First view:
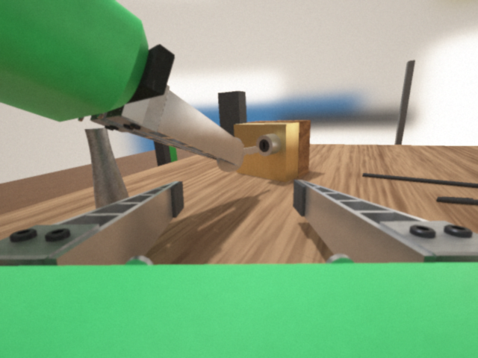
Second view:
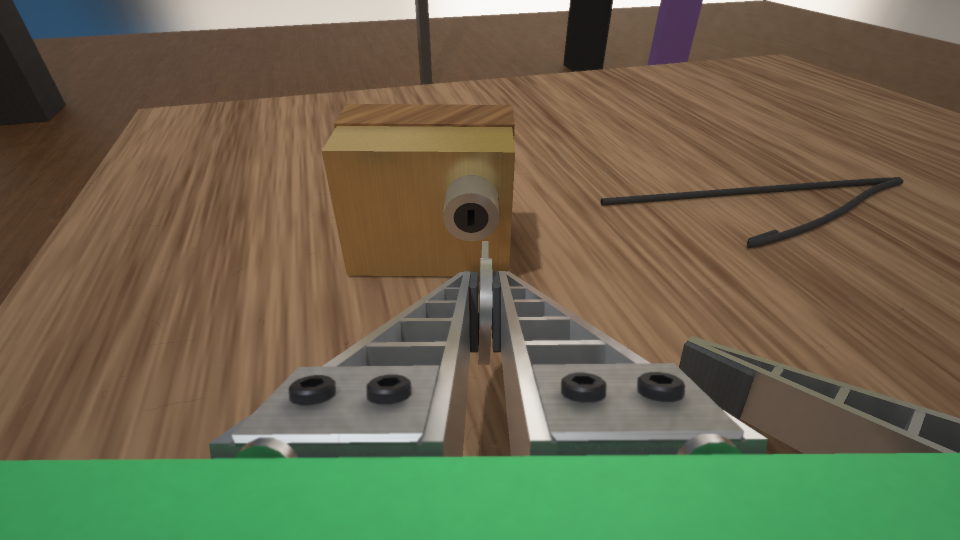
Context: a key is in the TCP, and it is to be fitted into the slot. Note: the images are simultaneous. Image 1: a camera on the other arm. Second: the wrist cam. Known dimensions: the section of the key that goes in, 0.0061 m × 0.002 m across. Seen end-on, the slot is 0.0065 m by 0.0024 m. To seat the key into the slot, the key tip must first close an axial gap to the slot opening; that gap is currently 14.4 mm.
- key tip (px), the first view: (258, 149)
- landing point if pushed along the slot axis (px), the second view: (484, 220)
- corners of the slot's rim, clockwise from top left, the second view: (467, 209), (474, 209), (474, 226), (467, 226)
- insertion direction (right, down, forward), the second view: [0.00, -0.61, 0.79]
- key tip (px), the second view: (484, 244)
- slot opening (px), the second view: (471, 218)
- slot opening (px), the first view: (264, 145)
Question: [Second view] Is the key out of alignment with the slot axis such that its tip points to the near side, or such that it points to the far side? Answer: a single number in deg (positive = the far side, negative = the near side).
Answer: 2
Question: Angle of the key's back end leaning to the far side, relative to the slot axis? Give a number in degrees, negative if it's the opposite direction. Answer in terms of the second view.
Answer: -2
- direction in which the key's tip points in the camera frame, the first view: [0.70, -0.21, 0.68]
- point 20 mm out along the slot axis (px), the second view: (469, 251)
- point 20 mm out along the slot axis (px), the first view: (249, 149)
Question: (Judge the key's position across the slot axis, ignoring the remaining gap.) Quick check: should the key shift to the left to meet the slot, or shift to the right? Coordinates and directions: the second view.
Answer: It should shift to the left.
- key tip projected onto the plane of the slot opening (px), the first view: (268, 147)
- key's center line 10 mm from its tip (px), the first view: (250, 150)
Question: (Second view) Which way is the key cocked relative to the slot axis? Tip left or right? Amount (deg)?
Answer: 0 deg
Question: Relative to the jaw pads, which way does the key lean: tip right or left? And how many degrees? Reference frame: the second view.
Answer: 0 deg
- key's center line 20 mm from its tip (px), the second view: (484, 281)
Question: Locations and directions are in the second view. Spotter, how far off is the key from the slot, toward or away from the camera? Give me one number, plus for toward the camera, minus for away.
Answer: -0.9 mm
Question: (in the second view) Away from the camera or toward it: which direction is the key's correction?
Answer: Toward the camera.
